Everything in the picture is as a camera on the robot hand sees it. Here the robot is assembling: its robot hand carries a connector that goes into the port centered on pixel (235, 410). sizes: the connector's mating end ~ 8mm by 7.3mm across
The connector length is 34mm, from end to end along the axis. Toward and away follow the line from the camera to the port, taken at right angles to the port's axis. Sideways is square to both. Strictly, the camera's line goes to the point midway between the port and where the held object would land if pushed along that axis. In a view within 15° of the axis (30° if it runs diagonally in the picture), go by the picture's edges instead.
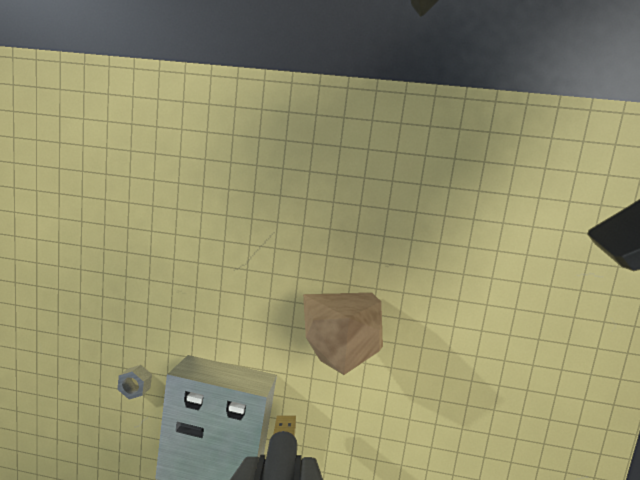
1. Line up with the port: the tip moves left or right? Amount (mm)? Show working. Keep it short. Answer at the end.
Tip at (286, 423), port at (235, 410)
Gap along the axis ≈ 0.6 mm
Pushed straight in, it lands at (286, 422)
Its miss has a component of 51.5 px right
Scale that way ≈ 2.37 px/mm
Offset = 51.5 / 2.37 = 21.7 mm
Final answer: Left, 21.7 mm
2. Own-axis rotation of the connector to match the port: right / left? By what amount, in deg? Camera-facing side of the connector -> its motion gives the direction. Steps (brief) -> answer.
Across its tip, its midline runs from (276, 423) to (296, 423)
Matched to the port, that would run from (277, 421) to (295, 424)
So it's rolled about 9° left
Final answer: Right, 9°
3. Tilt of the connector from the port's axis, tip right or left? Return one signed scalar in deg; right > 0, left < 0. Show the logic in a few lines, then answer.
Tip at (286, 423)
20 mm back along its center line: (280, 461)
If it were straight, that would be at (274, 460)
The difference has a component of 5.9 px right
At about 2.81 px/mm, that's 5.9 / 2.81 = 2.1 mm
Its back end leans asin(2.1 / 20) = 6° that way, so its tip points left
Final answer: -6
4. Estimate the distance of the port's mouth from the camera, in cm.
16.3 cm
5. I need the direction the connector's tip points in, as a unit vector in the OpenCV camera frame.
[0.00, -0.14, 0.99]
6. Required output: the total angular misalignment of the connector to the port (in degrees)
6°
